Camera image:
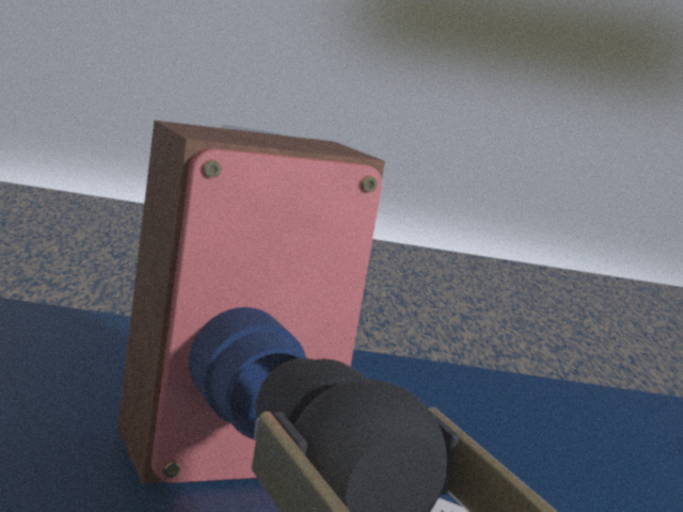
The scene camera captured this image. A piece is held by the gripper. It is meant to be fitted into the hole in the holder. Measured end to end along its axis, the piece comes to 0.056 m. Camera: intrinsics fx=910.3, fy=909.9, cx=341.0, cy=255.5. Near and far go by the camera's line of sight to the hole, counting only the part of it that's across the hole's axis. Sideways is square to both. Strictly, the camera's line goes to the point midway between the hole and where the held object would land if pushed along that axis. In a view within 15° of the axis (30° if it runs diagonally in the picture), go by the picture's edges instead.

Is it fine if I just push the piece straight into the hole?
No. Tilt the piece's rear end 3° left and 2° farther from the camera, pivoting on its tip. Move the piece 4 mm left and 2 mm farther from the camera. Then guide it straight in.
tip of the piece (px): (296, 400)
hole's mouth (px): (273, 395)
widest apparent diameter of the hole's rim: 91 px
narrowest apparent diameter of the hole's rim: 76 px
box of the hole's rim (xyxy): [230, 353, 314, 436]
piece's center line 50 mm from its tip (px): (383, 475)
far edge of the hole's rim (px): (298, 422)
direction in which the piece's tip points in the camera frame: [-0.43, -0.20, 0.88]
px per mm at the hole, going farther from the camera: 3.0
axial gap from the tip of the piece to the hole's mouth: 13 mm
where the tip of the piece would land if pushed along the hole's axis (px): (279, 381)
